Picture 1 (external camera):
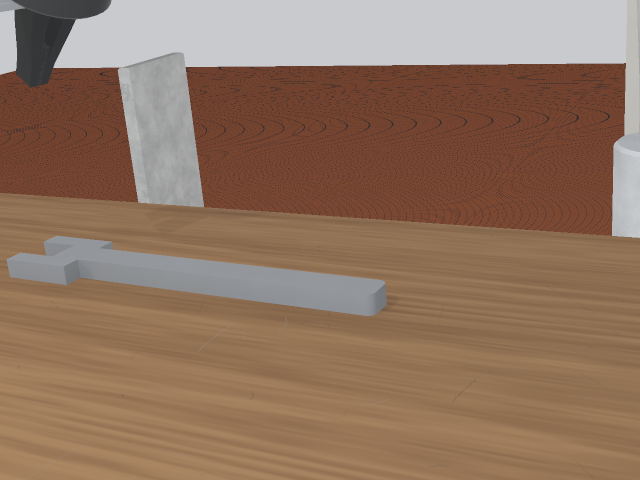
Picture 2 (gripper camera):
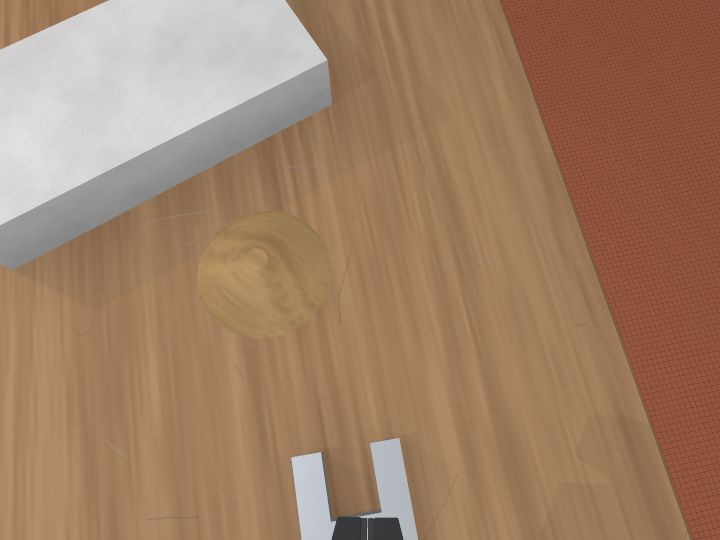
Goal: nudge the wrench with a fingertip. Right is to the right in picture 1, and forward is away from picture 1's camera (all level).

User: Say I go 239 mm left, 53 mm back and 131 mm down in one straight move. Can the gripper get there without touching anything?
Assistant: No
